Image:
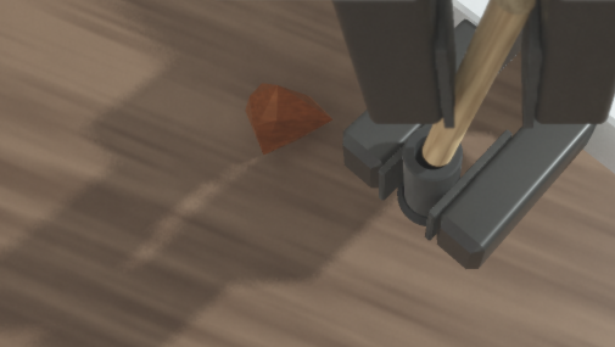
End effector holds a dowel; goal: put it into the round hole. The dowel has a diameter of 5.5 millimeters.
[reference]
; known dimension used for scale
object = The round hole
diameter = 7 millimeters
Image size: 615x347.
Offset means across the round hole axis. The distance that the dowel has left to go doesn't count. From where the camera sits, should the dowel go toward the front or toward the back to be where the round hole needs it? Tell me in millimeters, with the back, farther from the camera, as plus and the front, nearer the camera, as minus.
+1.3 mm

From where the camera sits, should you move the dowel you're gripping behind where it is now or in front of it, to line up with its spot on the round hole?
Behind

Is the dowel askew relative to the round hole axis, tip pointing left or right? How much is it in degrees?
10° left

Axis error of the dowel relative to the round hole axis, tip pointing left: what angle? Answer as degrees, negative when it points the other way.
10

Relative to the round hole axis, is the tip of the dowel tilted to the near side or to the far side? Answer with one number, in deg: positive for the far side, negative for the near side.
-1

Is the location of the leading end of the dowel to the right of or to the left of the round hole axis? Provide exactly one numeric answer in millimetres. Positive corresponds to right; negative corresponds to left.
0.8

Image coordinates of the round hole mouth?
[432, 152]

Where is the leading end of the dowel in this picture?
[437, 151]

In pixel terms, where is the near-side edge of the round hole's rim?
[431, 169]

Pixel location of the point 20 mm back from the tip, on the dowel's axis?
[461, 103]

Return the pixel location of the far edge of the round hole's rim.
[433, 134]

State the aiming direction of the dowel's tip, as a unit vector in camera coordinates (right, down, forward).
[-0.23, 0.45, 0.86]

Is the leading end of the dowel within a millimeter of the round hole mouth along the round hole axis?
No

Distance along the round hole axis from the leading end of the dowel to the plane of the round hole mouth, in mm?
3.5 mm

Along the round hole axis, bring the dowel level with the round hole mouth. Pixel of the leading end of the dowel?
[437, 159]

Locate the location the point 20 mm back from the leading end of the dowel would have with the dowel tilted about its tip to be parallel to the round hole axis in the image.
[440, 104]
